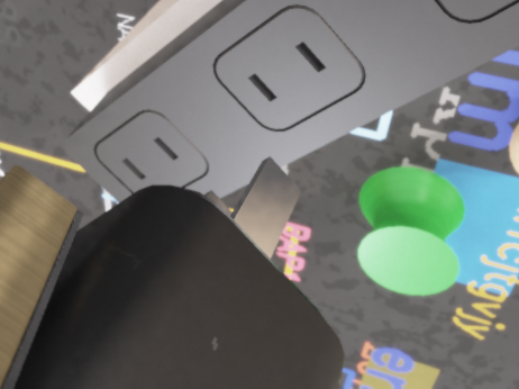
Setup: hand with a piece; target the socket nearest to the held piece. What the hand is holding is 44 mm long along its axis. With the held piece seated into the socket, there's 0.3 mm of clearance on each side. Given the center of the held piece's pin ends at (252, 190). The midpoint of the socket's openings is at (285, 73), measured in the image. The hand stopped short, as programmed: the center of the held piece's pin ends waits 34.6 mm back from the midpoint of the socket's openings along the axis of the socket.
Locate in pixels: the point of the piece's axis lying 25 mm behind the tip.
(161, 348)
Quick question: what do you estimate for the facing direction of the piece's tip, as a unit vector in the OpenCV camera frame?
[0.40, -0.46, 0.79]
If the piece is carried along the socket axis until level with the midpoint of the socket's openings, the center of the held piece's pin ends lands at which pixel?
(301, 63)
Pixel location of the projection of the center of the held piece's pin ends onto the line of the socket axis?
(231, 200)
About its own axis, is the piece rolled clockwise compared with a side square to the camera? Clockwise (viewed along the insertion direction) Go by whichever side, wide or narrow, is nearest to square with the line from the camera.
Yes
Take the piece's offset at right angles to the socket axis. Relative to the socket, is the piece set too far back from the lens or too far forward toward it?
Too far forward toward the lens, 3.5 mm.
